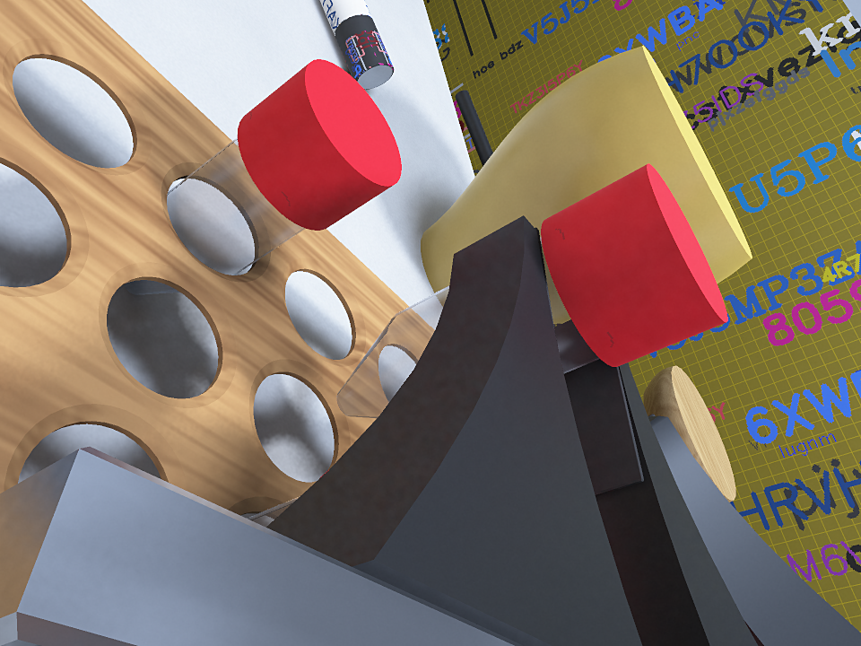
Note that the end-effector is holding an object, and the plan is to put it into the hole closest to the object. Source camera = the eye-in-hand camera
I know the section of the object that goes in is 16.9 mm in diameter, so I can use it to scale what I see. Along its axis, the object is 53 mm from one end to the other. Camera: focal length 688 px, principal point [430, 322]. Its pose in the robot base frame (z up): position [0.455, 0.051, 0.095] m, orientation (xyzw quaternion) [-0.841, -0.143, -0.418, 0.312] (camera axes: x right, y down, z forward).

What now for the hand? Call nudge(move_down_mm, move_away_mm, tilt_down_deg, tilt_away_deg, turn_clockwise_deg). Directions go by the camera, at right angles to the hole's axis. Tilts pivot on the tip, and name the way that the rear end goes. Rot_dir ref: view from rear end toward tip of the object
nudge(-0.1, 0.1, 0, 0, 0)
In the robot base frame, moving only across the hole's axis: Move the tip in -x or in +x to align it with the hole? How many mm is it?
0.0 mm
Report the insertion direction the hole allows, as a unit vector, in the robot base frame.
[0.00, 0.00, -1.00]
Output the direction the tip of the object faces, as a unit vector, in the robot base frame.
[0.00, 0.00, -1.00]
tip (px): [346, 403]
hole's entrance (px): [303, 423]
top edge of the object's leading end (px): [340, 390]
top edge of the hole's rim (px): [279, 370]
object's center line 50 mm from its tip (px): [659, 255]
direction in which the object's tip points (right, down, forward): [-0.79, 0.40, 0.46]
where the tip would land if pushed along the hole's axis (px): [303, 423]
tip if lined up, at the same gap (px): [346, 402]
